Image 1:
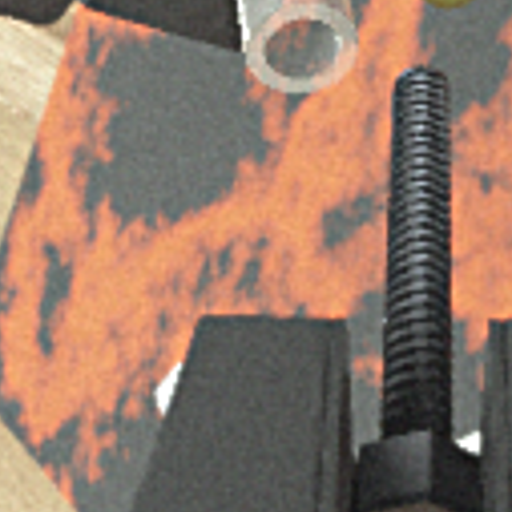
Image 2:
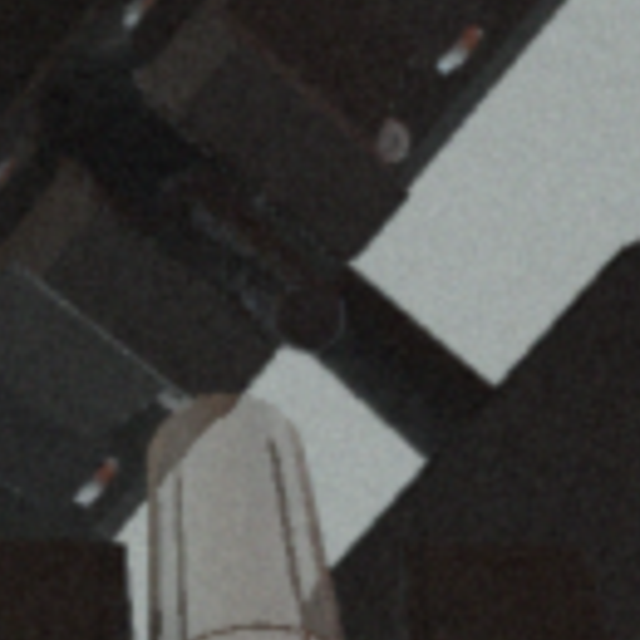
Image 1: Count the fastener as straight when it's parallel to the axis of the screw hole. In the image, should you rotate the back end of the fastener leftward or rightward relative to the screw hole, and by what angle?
Rightward, 11°
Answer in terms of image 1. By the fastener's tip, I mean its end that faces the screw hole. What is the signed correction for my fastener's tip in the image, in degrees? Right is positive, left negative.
-11°
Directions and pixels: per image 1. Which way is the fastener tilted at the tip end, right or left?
Right
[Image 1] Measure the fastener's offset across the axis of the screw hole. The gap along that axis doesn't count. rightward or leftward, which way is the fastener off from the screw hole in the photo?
rightward
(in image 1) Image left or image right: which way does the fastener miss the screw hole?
Image right
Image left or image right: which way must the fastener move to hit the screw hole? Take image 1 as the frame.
Image left
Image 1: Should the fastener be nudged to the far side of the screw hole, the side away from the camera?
No
